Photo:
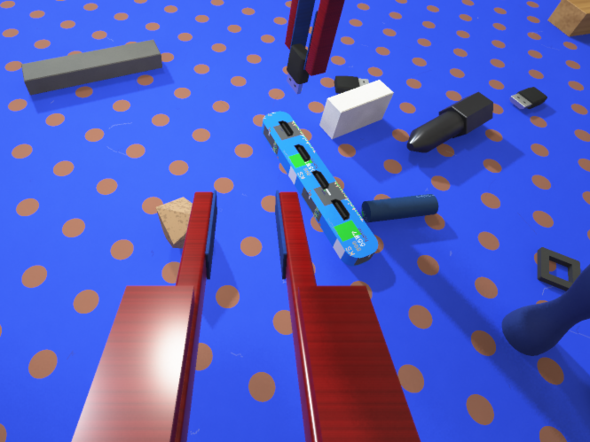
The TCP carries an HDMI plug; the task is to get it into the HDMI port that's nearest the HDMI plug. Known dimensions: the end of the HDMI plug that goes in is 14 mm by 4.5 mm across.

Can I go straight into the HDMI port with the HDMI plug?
Yes. It's lined up and straight, so guide it straight in.
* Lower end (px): (294, 87)
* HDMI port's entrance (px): (286, 128)
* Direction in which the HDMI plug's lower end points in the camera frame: [-0.06, 0.63, 0.78]
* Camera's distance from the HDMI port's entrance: 29.7 cm
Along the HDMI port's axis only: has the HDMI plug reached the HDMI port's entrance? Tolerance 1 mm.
No
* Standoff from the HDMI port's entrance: 37.6 mm
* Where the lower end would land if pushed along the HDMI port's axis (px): (286, 127)
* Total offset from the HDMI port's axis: 0.3 mm
